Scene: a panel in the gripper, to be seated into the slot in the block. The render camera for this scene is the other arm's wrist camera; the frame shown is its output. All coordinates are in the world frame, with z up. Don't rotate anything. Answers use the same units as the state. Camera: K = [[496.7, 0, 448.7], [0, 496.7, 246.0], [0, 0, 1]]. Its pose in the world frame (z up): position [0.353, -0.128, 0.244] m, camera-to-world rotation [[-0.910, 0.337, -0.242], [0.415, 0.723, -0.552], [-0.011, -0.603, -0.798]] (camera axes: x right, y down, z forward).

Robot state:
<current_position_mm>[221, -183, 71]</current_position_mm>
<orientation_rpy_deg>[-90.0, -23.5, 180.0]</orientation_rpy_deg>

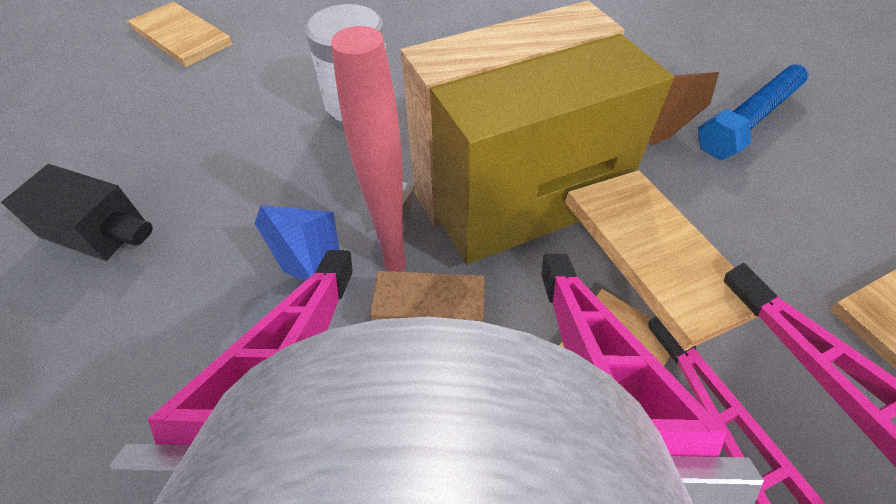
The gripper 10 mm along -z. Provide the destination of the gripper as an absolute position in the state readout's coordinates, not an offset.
[221, -183, 61]
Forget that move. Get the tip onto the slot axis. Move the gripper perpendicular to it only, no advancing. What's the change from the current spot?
[12, 0, 6]
